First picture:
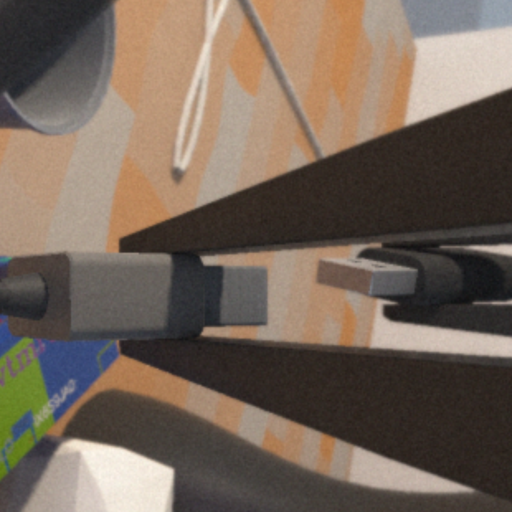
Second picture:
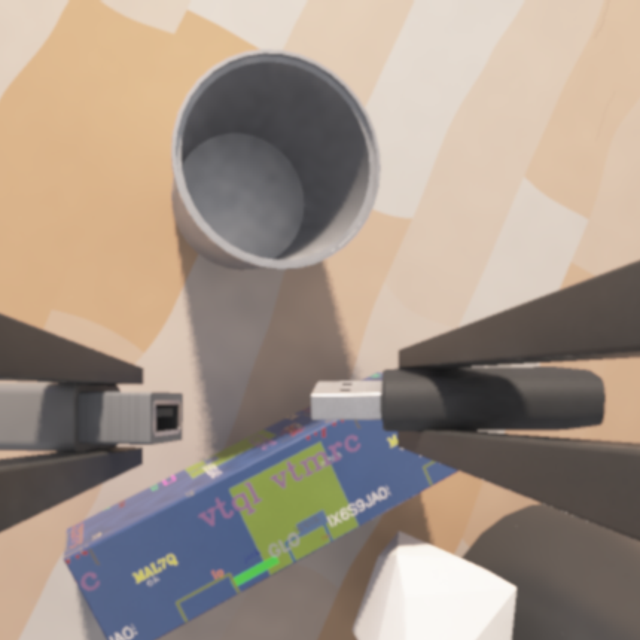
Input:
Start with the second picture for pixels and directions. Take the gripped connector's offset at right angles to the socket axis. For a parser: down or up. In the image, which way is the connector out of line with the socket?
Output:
up
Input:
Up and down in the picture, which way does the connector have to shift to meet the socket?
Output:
Down
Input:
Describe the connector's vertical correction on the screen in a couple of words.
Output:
Move it down
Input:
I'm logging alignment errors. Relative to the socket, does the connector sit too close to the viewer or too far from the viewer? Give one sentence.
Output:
It sits too far from the viewer.
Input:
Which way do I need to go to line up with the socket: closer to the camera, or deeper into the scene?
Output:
Closer to the camera.
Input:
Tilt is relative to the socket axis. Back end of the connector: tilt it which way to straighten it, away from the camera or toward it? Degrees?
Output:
Toward the camera, 3°
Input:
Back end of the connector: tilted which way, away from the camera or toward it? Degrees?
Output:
Away from the camera, 3°
